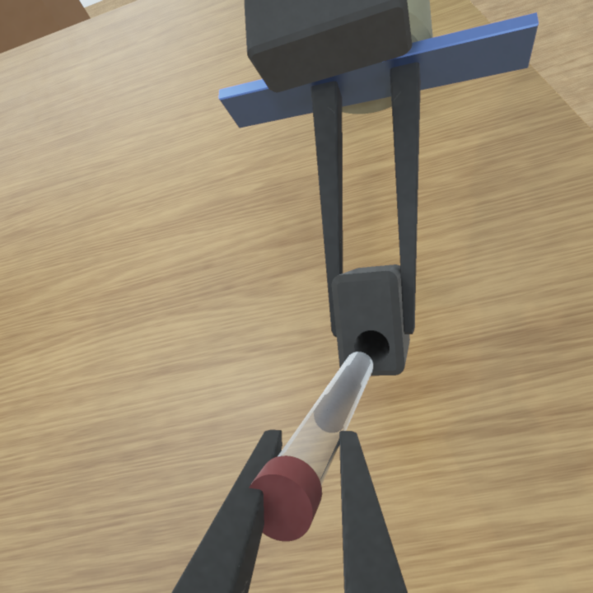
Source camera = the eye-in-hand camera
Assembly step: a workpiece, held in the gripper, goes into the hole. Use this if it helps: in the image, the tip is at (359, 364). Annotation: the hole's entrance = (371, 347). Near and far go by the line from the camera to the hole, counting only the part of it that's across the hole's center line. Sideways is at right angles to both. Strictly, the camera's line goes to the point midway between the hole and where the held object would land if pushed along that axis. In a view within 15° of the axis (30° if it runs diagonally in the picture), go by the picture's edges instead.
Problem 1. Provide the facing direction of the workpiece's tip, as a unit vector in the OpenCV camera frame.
[0.29, -0.12, 0.95]
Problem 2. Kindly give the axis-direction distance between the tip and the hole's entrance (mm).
3.4 mm
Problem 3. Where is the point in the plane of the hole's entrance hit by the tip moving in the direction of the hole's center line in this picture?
(361, 361)
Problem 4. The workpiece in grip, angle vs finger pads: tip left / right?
Right
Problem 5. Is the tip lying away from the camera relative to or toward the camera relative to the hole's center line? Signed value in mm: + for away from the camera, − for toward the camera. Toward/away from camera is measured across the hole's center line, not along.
6.1
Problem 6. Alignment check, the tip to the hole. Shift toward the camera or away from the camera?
Toward
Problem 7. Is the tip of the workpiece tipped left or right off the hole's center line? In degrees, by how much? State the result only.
0°
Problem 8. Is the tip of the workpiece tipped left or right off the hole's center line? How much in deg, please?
0°
